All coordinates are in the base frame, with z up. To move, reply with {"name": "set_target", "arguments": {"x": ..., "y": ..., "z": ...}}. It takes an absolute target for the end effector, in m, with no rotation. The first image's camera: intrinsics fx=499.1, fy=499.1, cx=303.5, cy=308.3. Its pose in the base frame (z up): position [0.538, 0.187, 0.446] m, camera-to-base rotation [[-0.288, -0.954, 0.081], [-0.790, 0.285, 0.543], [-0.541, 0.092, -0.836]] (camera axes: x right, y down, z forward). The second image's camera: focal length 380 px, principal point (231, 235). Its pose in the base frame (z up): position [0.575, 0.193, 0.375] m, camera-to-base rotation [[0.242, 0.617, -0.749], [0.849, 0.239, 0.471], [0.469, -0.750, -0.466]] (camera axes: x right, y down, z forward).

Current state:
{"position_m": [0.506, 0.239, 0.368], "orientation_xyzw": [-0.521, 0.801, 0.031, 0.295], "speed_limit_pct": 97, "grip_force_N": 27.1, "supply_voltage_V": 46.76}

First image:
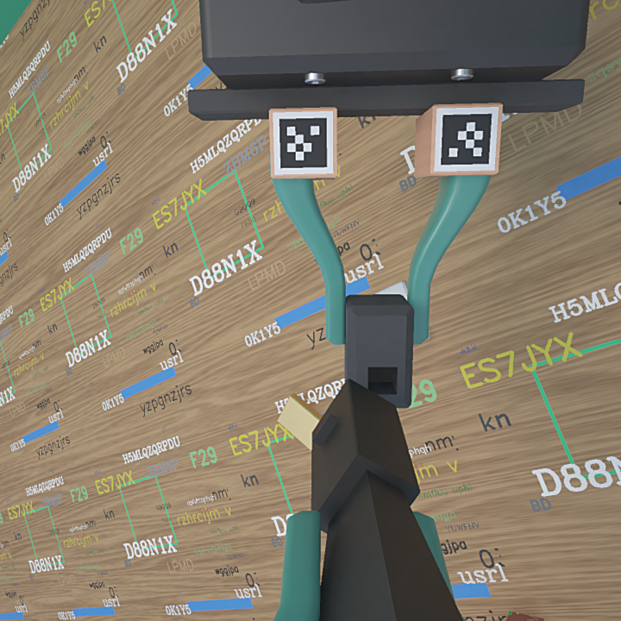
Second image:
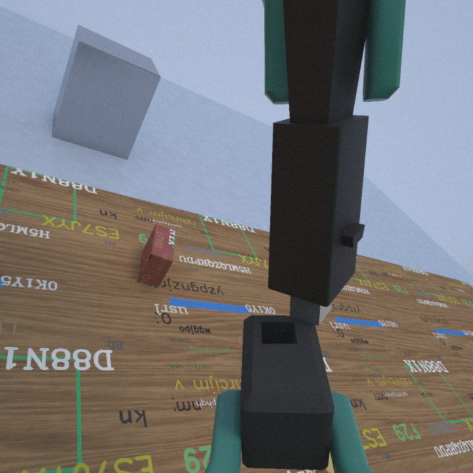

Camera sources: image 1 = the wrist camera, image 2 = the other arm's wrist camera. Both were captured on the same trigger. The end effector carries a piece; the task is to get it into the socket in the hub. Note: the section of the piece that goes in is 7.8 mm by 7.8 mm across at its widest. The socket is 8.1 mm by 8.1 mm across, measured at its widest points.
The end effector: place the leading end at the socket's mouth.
{"name": "set_target", "arguments": {"x": 0.510, "y": 0.230, "z": 0.364}}
